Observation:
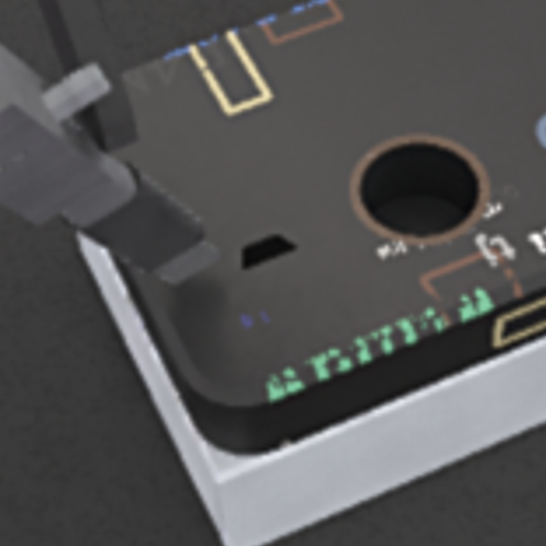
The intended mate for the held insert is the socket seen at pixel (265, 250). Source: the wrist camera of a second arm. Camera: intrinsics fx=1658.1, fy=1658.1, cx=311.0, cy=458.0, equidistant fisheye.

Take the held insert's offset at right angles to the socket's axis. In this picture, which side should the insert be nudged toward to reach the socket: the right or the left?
It should be nudged toward the right.

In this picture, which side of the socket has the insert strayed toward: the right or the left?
It has strayed toward the left.

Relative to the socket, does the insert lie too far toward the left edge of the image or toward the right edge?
It lies too far toward the left edge.

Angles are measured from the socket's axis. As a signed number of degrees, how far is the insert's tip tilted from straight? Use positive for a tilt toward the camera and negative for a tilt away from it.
-21.7°

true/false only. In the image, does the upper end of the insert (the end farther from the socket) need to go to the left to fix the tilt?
false

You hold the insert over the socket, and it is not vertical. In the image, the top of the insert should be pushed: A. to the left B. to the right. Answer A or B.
B

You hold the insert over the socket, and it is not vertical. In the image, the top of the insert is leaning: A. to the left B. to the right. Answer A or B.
A

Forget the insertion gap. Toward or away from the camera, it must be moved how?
Away from the camera

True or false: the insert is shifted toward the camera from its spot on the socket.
True

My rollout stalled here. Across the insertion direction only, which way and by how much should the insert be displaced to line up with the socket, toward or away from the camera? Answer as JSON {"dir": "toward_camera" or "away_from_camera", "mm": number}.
{"dir": "away_from_camera", "mm": 3}
